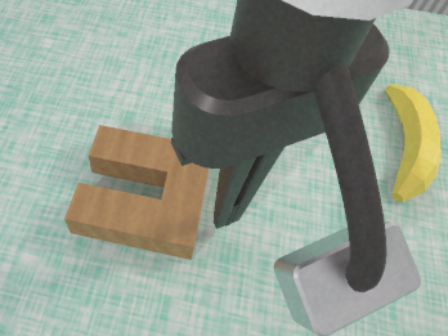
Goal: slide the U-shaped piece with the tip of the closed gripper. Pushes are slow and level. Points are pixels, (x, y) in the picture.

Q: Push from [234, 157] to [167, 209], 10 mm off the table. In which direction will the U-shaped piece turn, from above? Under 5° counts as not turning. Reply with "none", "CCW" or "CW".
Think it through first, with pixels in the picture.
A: In the picture, it goes mostly left.
The center of mass is at [147, 190].
The push's line passes below the center of mass.
Pushing left, below the center of mass, turns it clockwise.
Answer: CW
